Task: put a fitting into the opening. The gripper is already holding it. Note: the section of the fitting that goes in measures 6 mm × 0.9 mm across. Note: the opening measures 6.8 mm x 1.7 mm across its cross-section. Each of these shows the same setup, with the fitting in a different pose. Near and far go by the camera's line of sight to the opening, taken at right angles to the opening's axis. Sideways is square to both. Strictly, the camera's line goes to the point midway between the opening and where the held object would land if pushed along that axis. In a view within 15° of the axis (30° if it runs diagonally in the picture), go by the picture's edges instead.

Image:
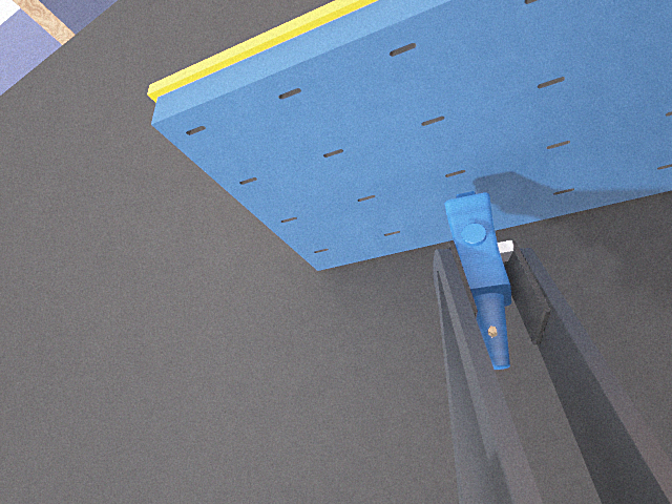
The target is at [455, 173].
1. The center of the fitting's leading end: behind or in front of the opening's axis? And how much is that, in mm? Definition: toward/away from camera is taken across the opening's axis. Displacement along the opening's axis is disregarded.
0.9 mm behind
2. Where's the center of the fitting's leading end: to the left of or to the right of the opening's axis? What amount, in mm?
2.1 mm right
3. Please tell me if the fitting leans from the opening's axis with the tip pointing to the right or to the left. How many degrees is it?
1° left

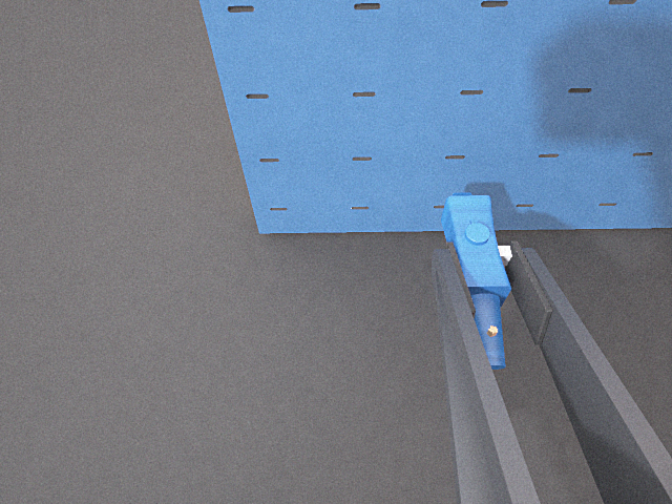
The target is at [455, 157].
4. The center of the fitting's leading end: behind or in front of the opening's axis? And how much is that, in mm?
0.0 mm
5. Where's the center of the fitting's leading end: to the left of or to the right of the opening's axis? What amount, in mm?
0.0 mm
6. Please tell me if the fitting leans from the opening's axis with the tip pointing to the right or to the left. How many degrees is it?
0°

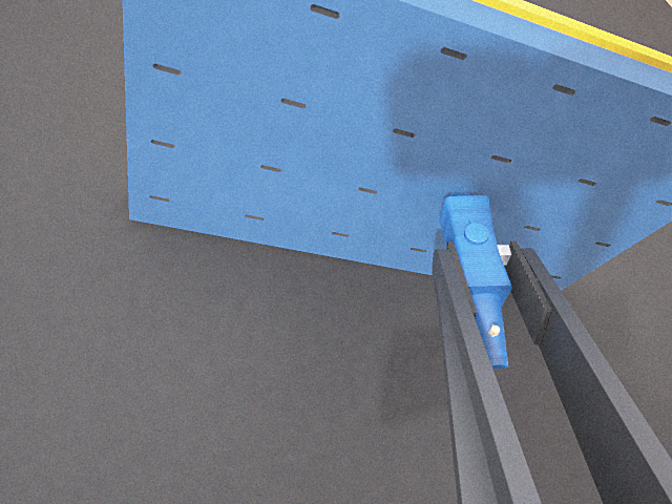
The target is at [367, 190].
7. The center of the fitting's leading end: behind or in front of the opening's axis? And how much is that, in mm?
6.3 mm behind
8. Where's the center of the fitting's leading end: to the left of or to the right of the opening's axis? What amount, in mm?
28.9 mm right
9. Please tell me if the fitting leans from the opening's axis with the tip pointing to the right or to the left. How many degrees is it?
2° left

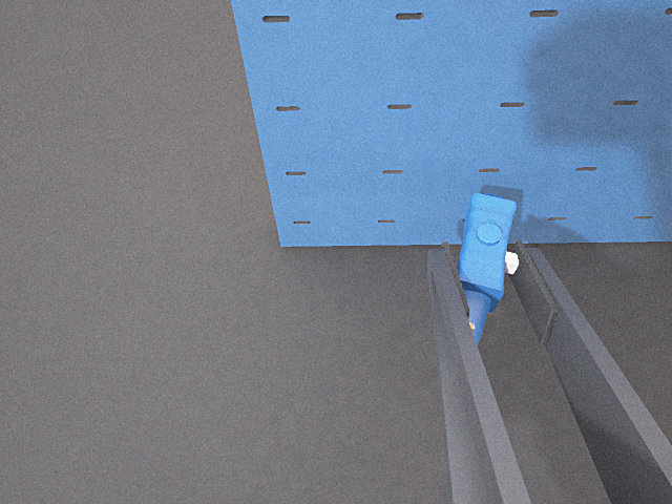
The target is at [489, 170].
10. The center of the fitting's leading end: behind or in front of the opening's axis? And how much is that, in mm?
1.5 mm behind
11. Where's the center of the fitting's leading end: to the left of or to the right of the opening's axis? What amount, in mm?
0.6 mm left
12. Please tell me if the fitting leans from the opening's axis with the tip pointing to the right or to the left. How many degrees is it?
17° right
